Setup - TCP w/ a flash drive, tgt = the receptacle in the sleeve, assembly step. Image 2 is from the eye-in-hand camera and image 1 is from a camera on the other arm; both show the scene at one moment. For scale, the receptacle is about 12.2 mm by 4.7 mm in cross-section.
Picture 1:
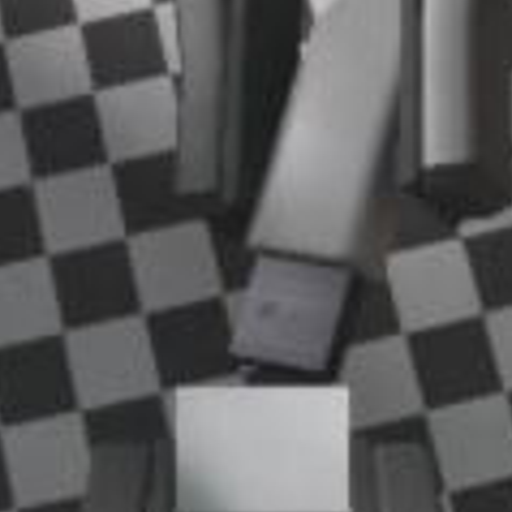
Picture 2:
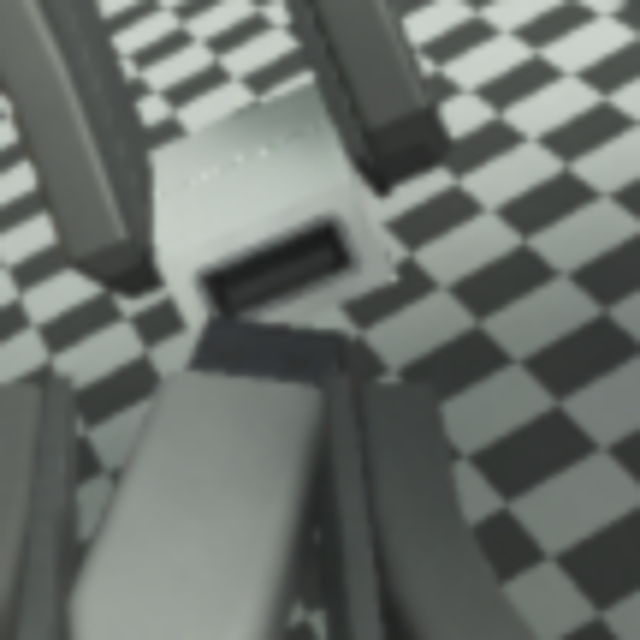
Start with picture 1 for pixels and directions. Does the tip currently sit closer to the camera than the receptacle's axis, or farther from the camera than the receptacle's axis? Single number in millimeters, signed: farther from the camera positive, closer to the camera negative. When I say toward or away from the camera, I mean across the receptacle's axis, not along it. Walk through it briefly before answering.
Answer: Picture 1: tip at [282, 369], receptacle at [262, 396]
Picture 2: tip at [277, 344], receptacle at [277, 271]
Let g be the gap along the axis, d the offset away from picture 1's camera, and s the offset to the right in picture 1
s ≈ 2.1 mm
In picture 1 it looks 2.9 mm out along the axis: 0.98 g - 0.19 d = 2.9
In picture 2 it looks 5.9 mm out along the axis: 0.45 g + 0.86 d + 0.24 s = 5.9
Solving: g = 3.8 mm, d = 4.3 mm
Answer: +4.3
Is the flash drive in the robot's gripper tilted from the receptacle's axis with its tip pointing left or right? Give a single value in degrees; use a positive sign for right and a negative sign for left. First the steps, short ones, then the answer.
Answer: Tip at [282, 369]
30 mm back along its center line: [355, 122]
If it were straight, that would be at [281, 113]
The difference has a component of 73.8 px right
At about 8.72 px/mm, that's 73.8 / 8.72 = 8.5 mm
Its back end leans asin(8.5 / 30) = 16° that way, so its tip points left
Answer: -16
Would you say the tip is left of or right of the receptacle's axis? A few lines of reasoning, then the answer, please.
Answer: Tip at [282, 369], receptacle at [262, 396]
Gap along the axis ≈ 3.8 mm
Pushed straight in, it lands at [282, 404]
Its miss has a component of 19.7 px right
Scale that way ≈ 9.32 px/mm
Offset = 19.7 / 9.32 = 2.1 mm
Answer: Right
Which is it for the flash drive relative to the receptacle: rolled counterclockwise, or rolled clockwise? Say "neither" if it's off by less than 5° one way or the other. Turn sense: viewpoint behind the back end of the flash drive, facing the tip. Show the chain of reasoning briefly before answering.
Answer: Across its tip, its midline runs from [234, 360] to [331, 379]
Matched to the receptacle, that would run from [229, 354] to [334, 384]
So it's rolled about 25° clockwise
Answer: Clockwise
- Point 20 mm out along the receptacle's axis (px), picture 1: [262, 216]
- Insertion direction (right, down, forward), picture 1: [0.00, 0.95, -0.31]
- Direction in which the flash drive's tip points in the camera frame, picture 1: [-0.28, 0.92, -0.29]
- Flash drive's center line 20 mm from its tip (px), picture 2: [224, 490]
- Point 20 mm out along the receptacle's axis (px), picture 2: [294, 389]
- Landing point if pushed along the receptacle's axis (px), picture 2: [274, 322]
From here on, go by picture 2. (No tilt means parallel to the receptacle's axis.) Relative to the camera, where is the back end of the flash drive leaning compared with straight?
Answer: Away from the camera
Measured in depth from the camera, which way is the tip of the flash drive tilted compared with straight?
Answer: Toward the camera
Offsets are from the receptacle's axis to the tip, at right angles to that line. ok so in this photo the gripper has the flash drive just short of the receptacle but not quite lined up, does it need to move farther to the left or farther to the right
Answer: farther to the right
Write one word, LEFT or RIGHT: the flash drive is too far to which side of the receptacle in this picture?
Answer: LEFT
